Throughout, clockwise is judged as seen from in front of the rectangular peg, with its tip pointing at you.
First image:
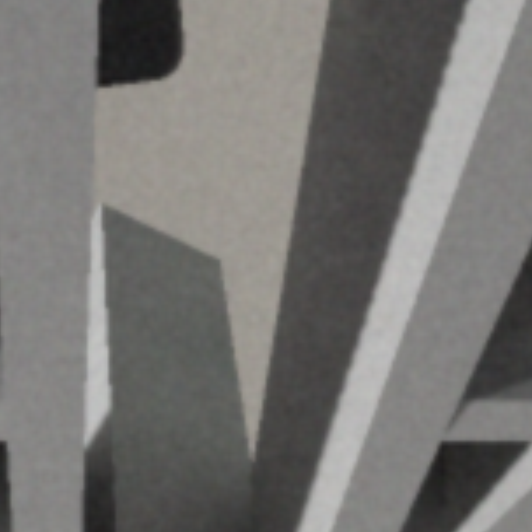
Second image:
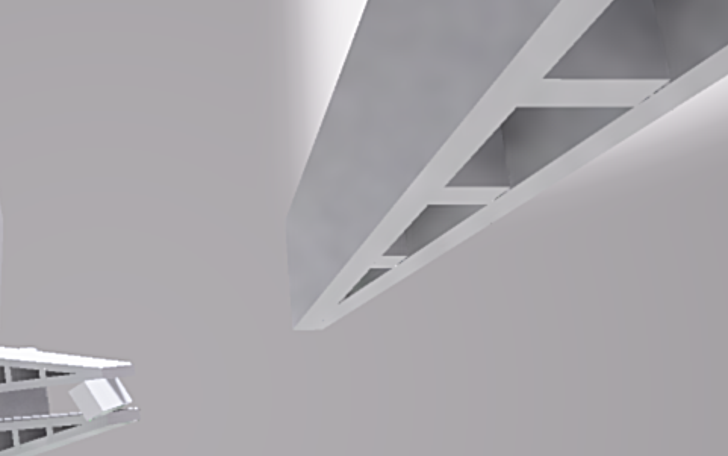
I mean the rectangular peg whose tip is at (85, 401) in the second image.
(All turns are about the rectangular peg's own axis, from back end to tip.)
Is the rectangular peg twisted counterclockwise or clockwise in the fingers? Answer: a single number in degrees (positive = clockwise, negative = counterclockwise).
-26

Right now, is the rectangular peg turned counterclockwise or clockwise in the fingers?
Counterclockwise
